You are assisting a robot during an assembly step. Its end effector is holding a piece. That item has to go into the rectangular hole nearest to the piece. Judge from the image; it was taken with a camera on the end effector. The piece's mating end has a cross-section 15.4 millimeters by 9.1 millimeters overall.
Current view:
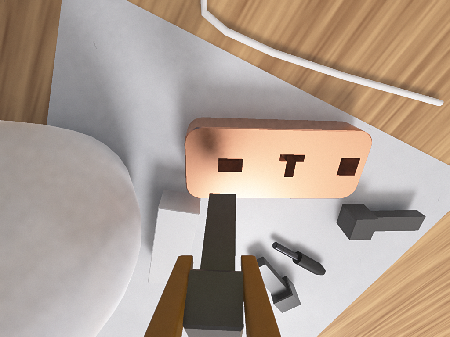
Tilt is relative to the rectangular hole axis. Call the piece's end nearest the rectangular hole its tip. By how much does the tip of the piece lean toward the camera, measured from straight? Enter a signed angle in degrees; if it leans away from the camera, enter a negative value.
15°
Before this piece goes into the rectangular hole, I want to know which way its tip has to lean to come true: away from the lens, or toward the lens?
Away from the lens
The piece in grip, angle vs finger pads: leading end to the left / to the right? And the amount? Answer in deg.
3° right
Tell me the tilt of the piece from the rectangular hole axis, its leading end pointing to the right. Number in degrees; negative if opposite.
8
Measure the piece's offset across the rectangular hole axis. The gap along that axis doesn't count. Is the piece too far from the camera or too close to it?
Too far from the camera, by 9.7 mm.
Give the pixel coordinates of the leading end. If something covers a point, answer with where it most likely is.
[222, 198]
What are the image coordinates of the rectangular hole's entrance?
[230, 165]
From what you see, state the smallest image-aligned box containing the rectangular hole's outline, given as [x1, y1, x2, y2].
[217, 158, 243, 172]
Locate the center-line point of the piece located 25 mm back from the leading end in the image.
[220, 237]
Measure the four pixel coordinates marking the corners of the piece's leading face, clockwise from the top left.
[209, 193], [236, 193], [235, 203], [210, 202]
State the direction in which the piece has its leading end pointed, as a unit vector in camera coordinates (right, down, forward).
[0.05, -0.68, 0.73]
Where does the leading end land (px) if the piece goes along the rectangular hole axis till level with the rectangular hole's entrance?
[220, 179]
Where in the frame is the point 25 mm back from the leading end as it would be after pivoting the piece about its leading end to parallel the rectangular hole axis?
[225, 227]
